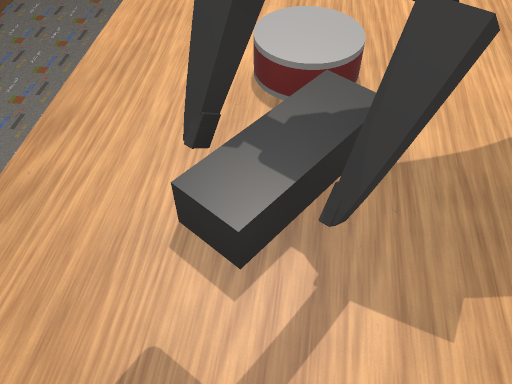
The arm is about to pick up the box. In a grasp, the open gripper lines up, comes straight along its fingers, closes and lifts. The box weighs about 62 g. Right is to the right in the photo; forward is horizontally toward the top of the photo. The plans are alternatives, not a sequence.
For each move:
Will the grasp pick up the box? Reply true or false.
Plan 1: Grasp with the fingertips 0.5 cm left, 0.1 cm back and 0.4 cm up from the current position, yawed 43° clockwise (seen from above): false
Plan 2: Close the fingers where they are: true
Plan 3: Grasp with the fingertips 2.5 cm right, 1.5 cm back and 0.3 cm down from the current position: false
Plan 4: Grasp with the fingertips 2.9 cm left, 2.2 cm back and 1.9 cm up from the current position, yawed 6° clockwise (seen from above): false
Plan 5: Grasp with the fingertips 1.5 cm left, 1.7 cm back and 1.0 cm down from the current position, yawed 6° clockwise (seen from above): true
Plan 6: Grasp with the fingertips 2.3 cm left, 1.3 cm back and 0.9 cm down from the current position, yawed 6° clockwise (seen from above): true
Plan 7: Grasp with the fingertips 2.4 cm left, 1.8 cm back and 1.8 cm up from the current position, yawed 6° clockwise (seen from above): false
